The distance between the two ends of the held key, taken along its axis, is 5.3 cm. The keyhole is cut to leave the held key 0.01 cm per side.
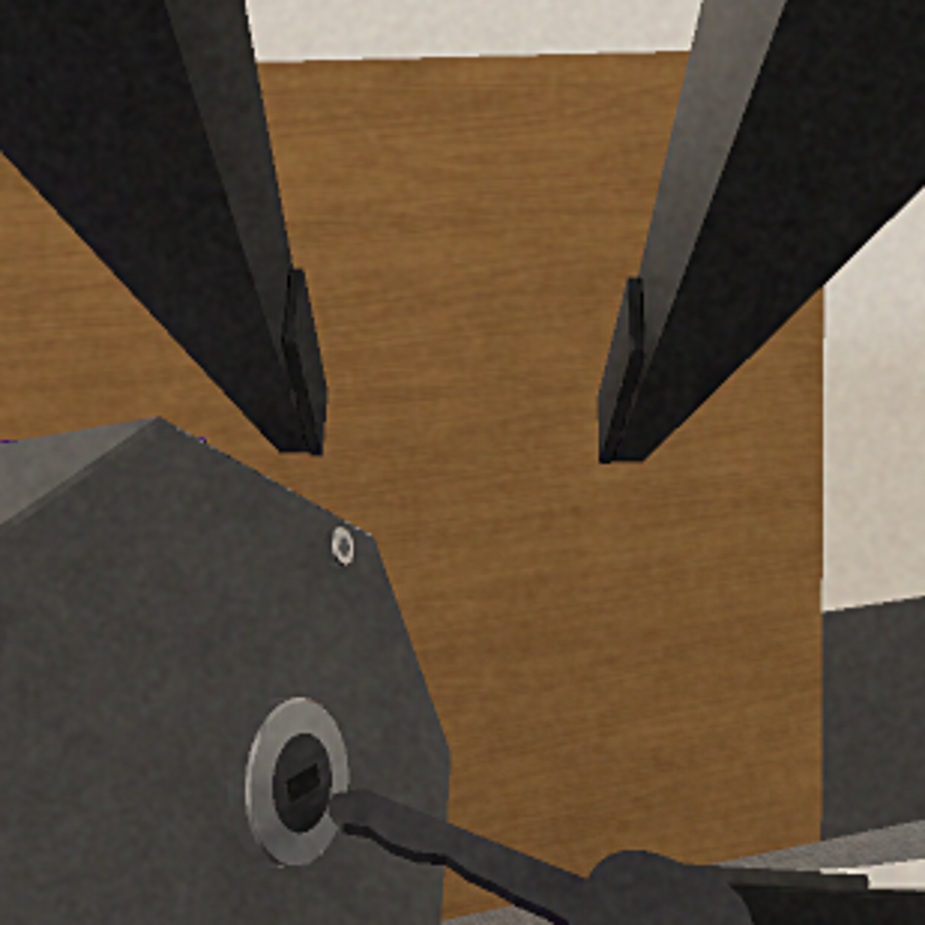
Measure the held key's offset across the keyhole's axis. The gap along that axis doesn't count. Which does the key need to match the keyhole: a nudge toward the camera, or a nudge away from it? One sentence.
It needs a nudge toward the camera.

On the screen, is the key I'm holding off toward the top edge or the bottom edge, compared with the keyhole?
bottom

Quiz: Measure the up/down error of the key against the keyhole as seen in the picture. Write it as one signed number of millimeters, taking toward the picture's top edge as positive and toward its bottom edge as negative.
-2 mm

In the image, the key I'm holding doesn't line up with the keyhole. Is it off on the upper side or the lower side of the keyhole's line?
lower

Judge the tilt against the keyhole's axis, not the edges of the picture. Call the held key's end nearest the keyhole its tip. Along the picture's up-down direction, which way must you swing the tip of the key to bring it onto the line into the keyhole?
Downward

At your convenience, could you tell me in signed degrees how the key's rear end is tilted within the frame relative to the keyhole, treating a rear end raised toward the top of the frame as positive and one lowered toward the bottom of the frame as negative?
-18°

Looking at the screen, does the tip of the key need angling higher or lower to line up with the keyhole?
Lower

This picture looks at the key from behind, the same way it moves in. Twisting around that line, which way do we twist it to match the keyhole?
Clockwise.

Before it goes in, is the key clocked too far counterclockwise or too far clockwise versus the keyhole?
counterclockwise

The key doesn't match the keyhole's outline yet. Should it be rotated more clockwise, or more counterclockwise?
It should be rotated more clockwise.

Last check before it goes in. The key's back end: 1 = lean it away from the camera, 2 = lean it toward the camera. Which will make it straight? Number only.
2

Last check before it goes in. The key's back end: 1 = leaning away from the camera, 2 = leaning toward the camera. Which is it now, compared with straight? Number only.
1

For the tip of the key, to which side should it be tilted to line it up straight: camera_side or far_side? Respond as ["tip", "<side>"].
["tip", "far_side"]
